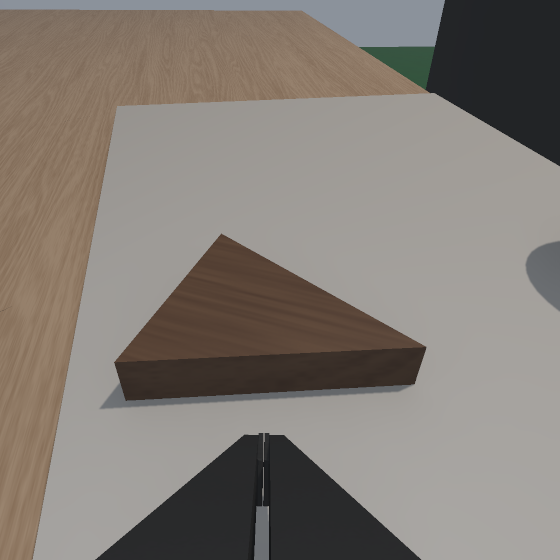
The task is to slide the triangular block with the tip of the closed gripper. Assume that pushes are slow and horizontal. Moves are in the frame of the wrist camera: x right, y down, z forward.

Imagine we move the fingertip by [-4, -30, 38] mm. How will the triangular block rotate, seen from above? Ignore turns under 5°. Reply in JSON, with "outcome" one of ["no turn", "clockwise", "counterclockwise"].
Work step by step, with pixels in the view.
The push goes from [263, 453] to [256, 322].
In the view, it goes mostly up.
The center of mass is at [253, 324]. Projected to the push's height, it's at [253, 313].
The push's line passes through the center of mass.
Pushing up, through the center of mass, slides it with almost no turn.
Answer: {"outcome": "no turn"}
